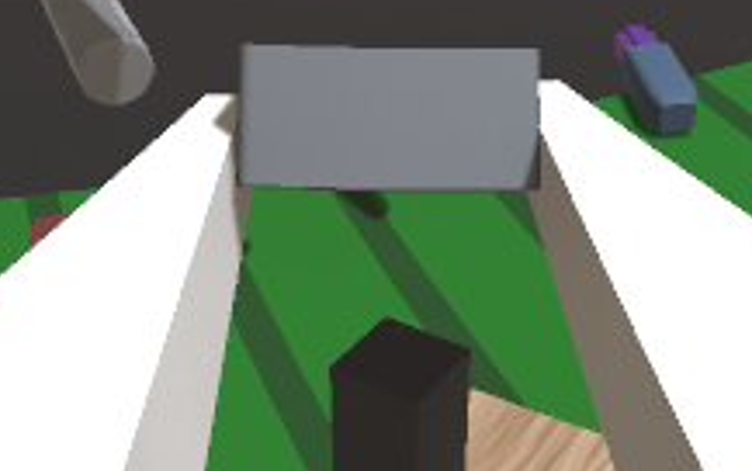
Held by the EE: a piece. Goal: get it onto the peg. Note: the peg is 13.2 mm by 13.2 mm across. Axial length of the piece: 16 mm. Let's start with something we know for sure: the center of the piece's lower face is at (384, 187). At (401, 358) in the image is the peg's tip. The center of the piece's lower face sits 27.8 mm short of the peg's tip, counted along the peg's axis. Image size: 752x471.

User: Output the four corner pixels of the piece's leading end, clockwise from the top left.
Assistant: (235, 186), (254, 181), (505, 184), (543, 190)

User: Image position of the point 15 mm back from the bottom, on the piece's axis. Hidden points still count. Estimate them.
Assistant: (385, 67)

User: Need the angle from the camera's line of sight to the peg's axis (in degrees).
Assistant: 49 degrees

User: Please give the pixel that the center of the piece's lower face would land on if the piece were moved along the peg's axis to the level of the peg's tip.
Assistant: (384, 356)

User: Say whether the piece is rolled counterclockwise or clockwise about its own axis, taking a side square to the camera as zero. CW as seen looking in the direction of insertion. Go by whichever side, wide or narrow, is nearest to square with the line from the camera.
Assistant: Counterclockwise

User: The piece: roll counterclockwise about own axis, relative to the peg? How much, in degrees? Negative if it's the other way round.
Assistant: 35

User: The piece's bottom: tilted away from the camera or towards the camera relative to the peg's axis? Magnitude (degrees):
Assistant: Towards, 32 degrees

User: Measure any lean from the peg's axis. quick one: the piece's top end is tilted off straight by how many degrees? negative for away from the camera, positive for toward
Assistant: -32°

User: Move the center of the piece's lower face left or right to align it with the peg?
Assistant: Right

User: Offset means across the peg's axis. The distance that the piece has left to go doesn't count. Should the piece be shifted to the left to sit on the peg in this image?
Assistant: No
